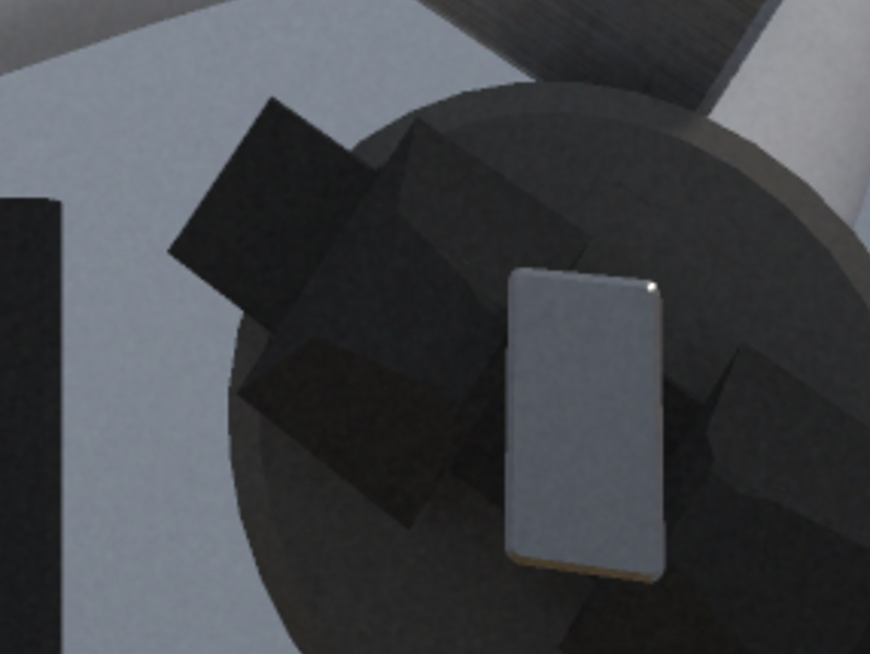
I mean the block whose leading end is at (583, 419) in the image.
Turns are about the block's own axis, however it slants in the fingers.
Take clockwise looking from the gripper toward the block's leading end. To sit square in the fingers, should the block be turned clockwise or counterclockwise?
counterclockwise

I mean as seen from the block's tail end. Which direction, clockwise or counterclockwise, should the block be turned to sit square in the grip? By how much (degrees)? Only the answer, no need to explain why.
counterclockwise, 31 degrees

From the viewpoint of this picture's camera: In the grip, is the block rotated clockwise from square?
no

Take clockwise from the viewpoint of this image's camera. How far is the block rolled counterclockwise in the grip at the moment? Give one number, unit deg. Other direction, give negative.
+31
